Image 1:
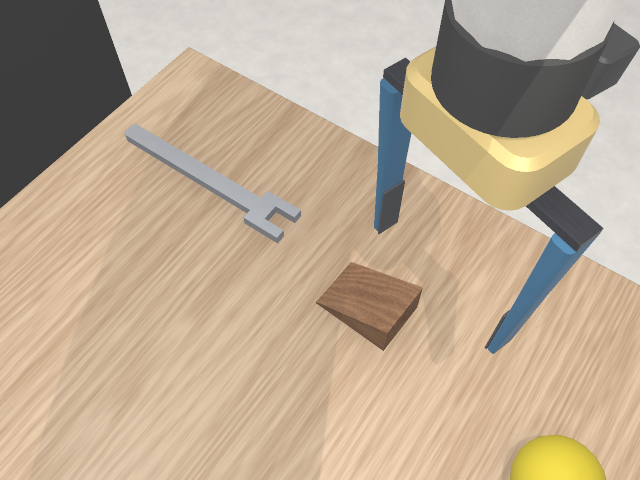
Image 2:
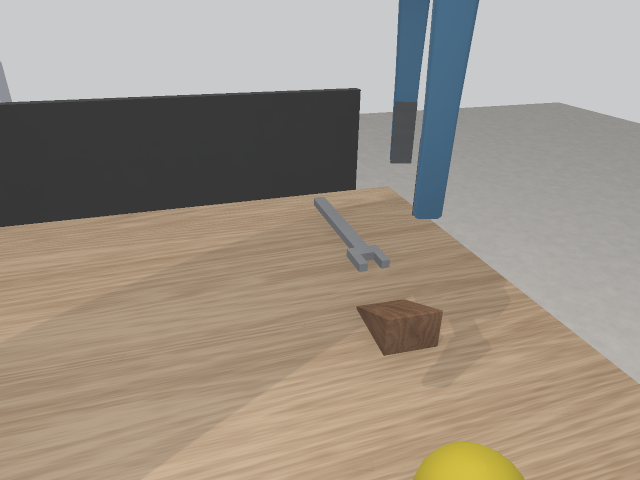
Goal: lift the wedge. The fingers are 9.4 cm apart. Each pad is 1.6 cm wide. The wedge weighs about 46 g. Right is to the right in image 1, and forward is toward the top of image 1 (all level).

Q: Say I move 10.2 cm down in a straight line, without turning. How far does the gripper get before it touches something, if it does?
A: All the way
